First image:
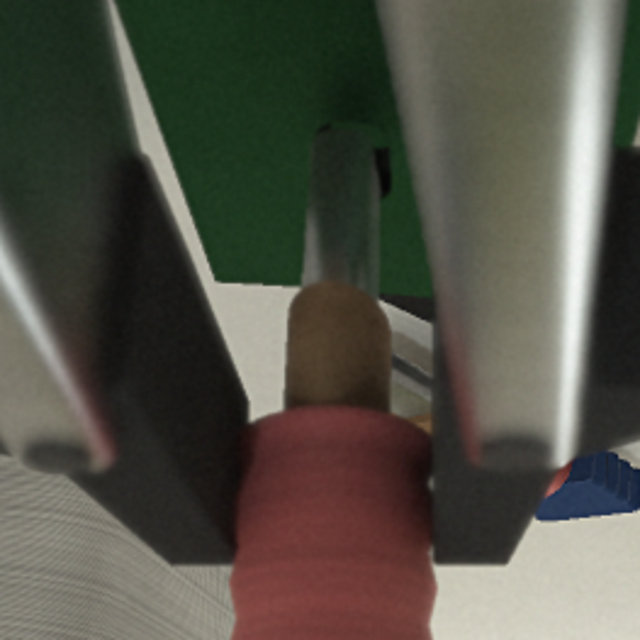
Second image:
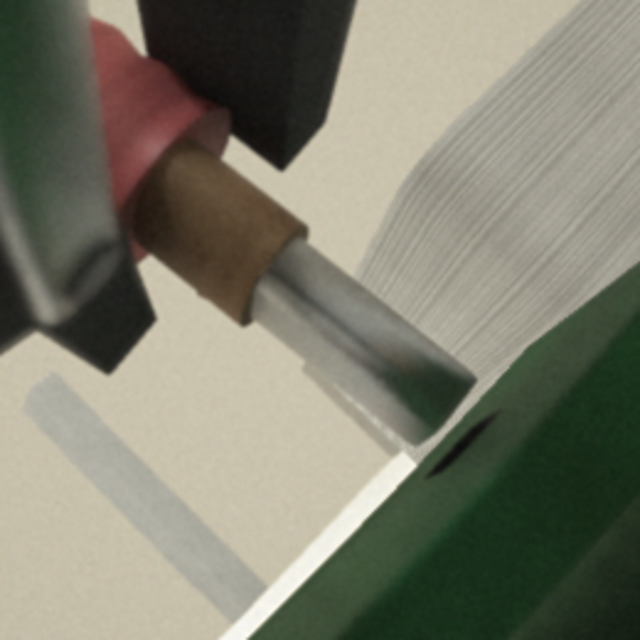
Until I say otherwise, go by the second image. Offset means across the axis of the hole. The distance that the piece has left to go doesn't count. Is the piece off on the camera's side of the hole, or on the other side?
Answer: the camera's side
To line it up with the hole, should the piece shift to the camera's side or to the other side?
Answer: the other side
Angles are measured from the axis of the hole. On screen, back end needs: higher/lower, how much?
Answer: Higher, 5.5°
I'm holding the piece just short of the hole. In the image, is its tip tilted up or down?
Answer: Up
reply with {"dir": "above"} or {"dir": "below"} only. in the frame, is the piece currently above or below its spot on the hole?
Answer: {"dir": "above"}
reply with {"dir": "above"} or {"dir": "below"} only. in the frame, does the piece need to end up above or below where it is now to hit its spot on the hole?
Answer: {"dir": "below"}
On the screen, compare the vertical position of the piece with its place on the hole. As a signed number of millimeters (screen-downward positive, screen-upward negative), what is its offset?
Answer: -1 mm
